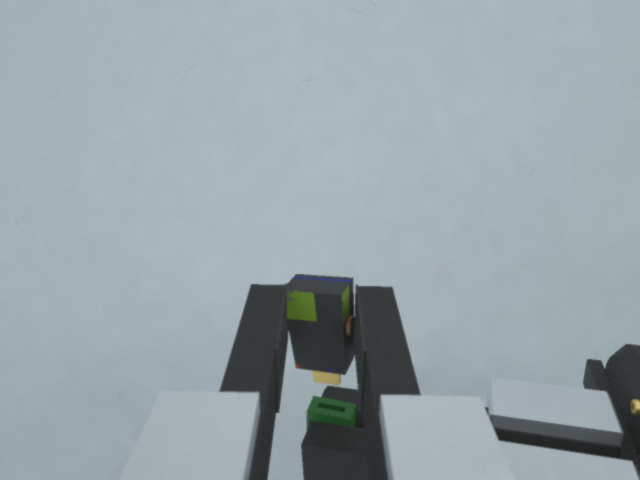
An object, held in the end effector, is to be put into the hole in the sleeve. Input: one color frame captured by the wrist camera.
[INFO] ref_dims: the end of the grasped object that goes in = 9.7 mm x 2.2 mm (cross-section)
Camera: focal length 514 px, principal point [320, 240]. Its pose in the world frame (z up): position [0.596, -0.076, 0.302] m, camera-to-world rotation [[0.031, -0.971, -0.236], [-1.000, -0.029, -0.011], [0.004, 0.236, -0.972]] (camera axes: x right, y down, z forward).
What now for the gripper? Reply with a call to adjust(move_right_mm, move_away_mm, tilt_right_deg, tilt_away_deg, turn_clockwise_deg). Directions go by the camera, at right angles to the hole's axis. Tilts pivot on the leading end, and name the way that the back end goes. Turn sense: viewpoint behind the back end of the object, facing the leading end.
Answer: adjust(1.7, -0.4, 6, -1, -4)
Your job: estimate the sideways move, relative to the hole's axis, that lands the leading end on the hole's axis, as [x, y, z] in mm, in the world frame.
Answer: [0.0, -1.7, 0.5]
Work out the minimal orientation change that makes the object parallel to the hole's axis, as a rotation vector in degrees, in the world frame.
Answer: [1, -2, -6]
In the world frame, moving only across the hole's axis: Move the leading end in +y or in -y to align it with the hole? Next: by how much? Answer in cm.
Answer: 0.17 cm -y
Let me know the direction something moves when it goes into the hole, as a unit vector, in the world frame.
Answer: [-0.99, -0.02, -0.15]
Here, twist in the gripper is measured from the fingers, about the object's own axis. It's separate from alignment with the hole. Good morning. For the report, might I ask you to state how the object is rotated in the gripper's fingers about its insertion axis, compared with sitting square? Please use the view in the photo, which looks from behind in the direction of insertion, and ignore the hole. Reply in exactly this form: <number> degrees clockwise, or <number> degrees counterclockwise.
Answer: 19 degrees clockwise
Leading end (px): [327, 381]
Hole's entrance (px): [331, 407]
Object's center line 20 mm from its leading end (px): [322, 332]
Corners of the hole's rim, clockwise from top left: [319, 402], [346, 407], [344, 412], [317, 406]
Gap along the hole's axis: 1.08 cm
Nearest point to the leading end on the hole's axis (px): [332, 382]
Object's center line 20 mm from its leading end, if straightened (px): [328, 333]
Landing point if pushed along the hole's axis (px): [326, 406]
